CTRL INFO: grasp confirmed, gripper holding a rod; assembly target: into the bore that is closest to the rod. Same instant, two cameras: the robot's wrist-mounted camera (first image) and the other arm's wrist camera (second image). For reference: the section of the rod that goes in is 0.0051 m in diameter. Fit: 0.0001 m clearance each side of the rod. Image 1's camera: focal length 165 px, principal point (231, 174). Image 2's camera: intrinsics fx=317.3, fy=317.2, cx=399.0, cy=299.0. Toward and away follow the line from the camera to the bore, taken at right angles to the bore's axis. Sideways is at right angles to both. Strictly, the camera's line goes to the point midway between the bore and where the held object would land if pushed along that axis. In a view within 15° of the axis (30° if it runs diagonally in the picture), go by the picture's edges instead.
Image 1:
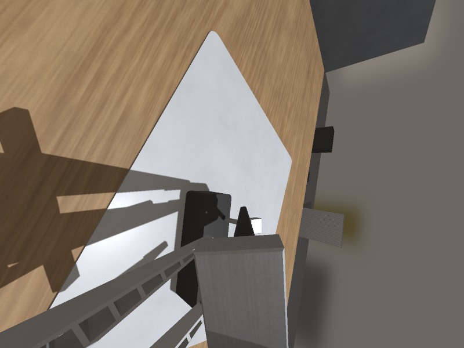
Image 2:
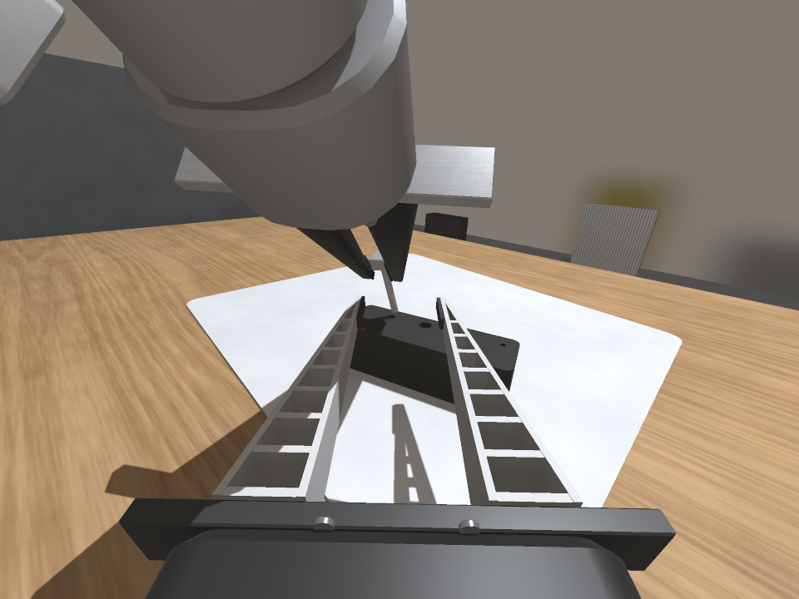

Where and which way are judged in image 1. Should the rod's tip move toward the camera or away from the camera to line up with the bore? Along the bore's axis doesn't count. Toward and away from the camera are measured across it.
toward
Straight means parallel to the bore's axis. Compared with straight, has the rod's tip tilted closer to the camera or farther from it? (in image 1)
Farther from the camera.
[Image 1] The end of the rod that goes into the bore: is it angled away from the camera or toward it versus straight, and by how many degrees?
Away from the camera, 17°
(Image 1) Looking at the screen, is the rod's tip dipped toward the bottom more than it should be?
Yes
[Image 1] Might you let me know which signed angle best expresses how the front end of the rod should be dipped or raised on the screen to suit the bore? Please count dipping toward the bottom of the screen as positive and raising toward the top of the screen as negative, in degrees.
-2°
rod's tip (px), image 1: (227, 219)
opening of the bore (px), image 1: (223, 217)
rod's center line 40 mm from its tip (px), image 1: (250, 225)
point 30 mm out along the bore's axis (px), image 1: (245, 223)
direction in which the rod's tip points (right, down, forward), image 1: [-0.57, 0.11, 0.81]
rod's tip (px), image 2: (395, 310)
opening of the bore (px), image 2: (391, 316)
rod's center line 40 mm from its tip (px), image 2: (383, 265)
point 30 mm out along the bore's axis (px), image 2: (392, 279)
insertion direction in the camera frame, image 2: [-0.04, 0.92, 0.40]
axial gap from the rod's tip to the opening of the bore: 5 mm
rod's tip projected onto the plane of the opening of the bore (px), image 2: (394, 316)
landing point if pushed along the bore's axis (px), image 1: (224, 219)
